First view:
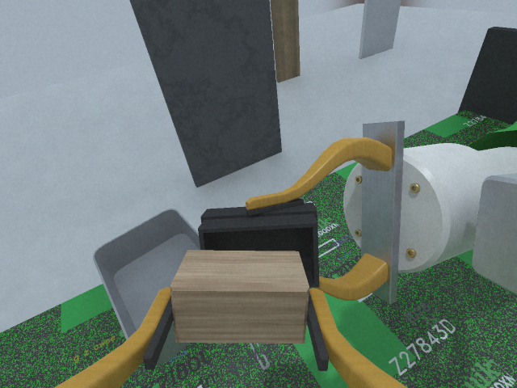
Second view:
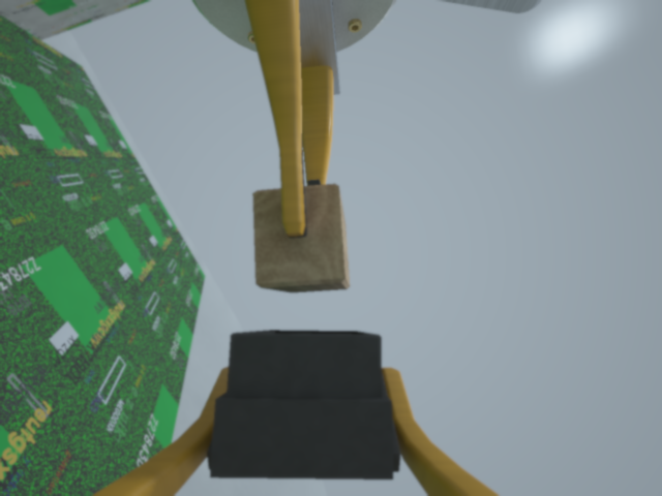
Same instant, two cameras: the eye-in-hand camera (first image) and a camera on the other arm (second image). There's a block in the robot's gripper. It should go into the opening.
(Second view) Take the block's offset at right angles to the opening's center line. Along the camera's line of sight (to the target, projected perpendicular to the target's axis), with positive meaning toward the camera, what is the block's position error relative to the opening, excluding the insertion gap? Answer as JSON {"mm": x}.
{"mm": -5}
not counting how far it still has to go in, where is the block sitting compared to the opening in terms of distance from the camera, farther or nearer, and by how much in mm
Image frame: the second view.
farther, 5 mm
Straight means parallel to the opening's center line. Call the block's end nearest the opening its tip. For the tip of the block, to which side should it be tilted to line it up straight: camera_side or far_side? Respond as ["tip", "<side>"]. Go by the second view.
["tip", "camera_side"]
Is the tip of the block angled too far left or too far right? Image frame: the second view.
Too far right
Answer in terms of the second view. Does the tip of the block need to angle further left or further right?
Further left
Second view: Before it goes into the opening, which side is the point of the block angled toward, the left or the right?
It's angled toward the right.
